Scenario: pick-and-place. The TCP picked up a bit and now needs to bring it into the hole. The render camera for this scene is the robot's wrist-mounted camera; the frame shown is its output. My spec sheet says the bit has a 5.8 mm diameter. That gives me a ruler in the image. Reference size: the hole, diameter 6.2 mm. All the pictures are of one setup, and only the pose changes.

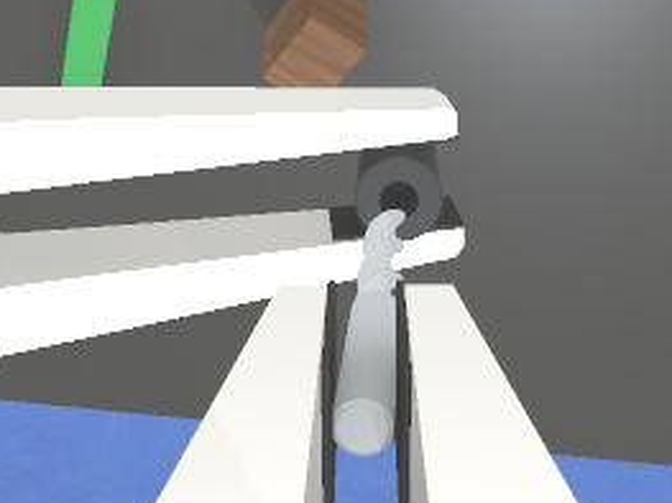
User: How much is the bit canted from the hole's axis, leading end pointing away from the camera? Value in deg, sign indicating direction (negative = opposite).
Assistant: 1
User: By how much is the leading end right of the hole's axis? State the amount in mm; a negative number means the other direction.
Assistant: -1.7
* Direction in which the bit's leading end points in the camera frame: [0.06, -0.36, 0.93]
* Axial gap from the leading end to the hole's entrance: 10.9 mm

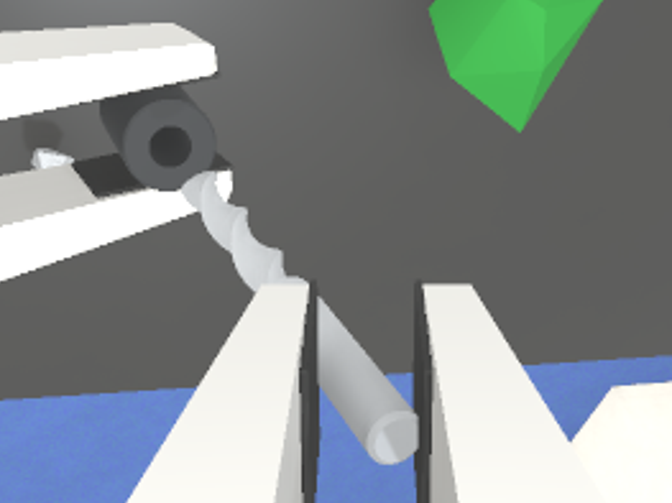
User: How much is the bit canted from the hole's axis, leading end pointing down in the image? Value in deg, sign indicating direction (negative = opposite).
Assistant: -2
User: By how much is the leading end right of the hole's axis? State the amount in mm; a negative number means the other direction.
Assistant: 2.8
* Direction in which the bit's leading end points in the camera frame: [-0.36, -0.44, 0.82]
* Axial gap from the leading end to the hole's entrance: 5.7 mm

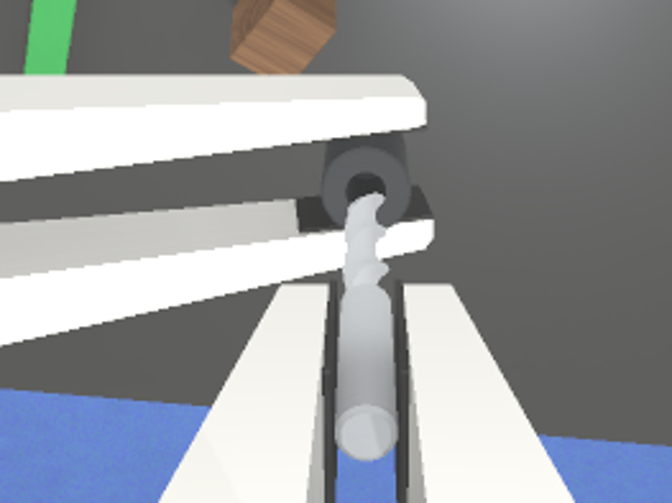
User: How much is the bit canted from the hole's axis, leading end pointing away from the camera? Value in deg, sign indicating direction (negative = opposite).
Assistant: 0
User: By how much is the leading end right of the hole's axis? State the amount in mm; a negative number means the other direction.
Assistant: 0.0
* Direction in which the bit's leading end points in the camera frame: [0.01, -0.40, 0.92]
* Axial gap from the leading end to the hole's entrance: 6.4 mm

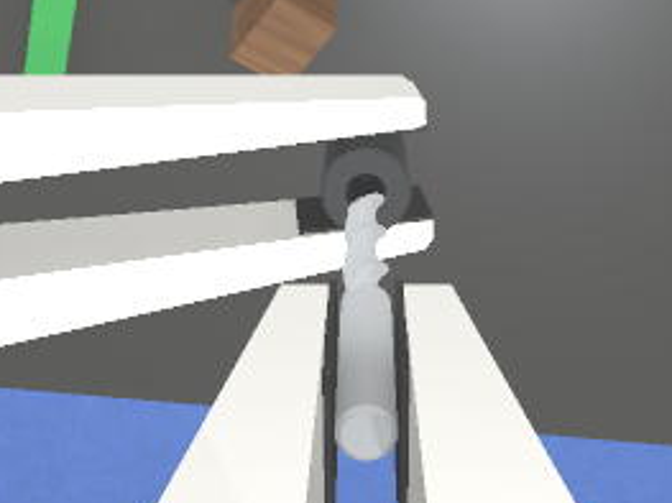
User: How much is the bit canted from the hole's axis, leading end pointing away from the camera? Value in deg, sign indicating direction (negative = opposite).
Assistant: 0
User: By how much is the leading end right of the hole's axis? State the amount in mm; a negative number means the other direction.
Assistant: 0.0
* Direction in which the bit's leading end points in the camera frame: [0.01, -0.40, 0.92]
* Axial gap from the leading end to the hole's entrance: 6.2 mm
